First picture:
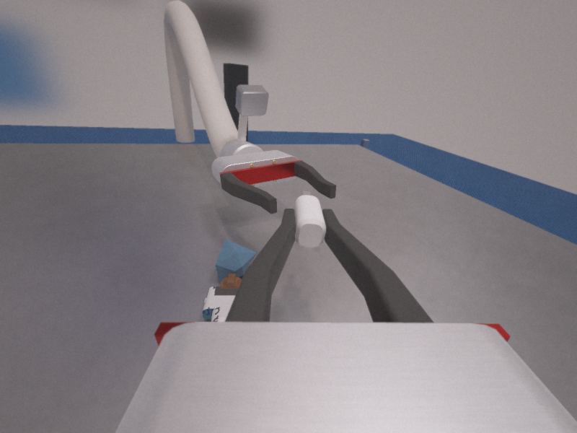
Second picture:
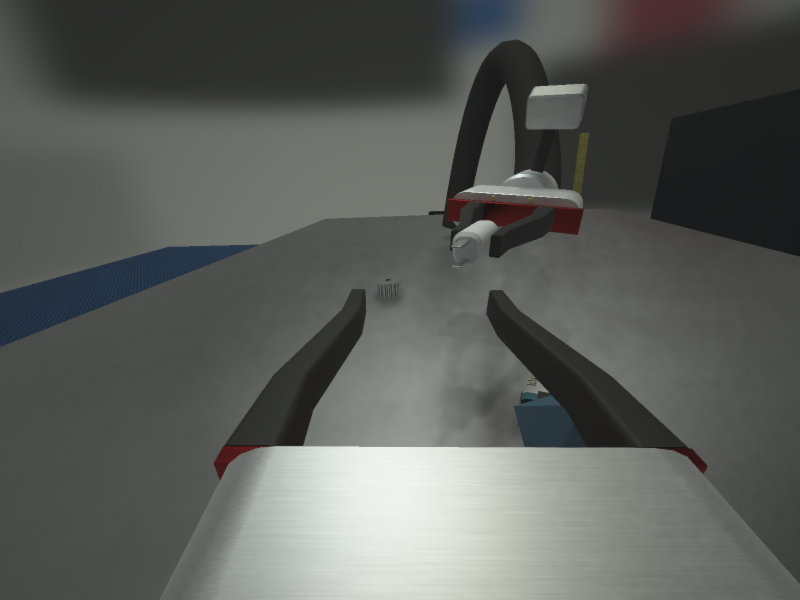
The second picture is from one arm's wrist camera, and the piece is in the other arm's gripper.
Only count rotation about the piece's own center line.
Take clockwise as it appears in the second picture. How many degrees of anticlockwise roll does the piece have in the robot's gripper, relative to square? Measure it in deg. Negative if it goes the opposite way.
6
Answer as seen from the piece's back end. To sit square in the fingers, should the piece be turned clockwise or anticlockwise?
Anticlockwise
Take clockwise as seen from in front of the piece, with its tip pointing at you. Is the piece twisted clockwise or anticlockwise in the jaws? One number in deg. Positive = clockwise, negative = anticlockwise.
-6
